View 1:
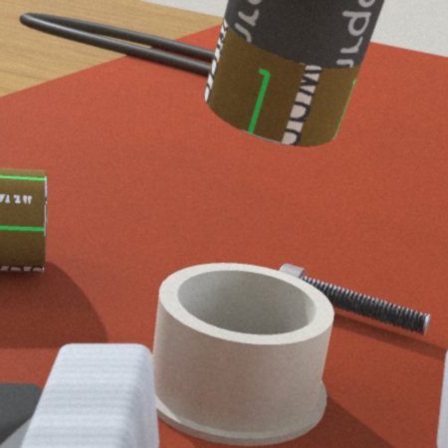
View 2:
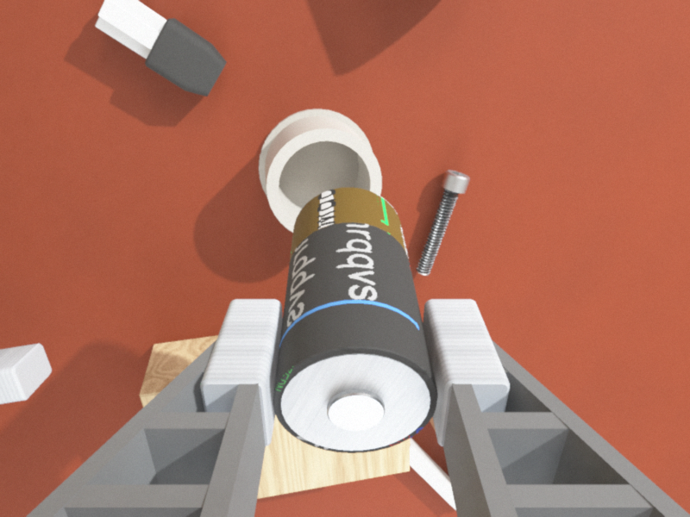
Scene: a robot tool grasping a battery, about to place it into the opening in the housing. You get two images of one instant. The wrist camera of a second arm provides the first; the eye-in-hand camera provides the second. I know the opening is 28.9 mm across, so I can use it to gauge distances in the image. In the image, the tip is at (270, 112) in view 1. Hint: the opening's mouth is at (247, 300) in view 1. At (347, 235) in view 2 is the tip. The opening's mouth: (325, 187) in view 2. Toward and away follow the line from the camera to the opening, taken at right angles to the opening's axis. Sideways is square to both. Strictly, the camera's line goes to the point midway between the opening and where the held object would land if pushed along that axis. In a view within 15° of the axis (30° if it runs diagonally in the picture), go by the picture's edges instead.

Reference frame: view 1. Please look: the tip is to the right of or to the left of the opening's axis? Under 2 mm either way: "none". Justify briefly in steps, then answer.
Tip at (270, 112), opening at (247, 300)
Gap along the axis ≈ 39.5 mm
Pushed straight in, it lands at (242, 299)
Its miss has a component of 4.5 px to the left
Scale that way ≈ 4.86 px/mm
Offset = 4.5 / 4.86 = 0.9 mm
=> none

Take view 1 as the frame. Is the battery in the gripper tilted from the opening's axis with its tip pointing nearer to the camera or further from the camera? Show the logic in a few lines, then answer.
If it were straight, the battery would be seen about 76° from end-on
It's seen about 67° from end-on
Its tail end leans 76 - 67 = 9° nearer to the camera, so its tip points further from the camera
=> Further

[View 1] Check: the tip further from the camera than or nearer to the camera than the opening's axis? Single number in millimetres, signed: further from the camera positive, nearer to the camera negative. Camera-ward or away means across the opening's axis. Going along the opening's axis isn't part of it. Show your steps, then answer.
View 1: tip at (270, 112), opening at (247, 300)
View 2: tip at (347, 235), opening at (325, 187)
Let g be the gap along the axis, d the offset away from view 1's camera, and s the offset to the right in view 1
s ≈ -0.9 mm
In view 1 it looks 35.5 mm out along the axis: 0.9 g + 0.44 d = 35.5
In view 2 it looks 0.4 mm across the axis (right is positive): 0.96 d - 0.28 s = 0.4
Solving: g = 39.4 mm, d = 0.2 mm
=> 0.2
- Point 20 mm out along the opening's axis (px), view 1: (261, 210)
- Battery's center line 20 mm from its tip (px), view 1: (302, 11)
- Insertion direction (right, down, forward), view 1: [-0.15, 0.90, 0.40]
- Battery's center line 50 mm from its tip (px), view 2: (355, 406)
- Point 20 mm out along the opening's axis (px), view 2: (335, 210)
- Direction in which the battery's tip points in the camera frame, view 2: [-0.02, -0.58, 0.81]
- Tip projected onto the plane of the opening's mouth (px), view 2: (325, 184)
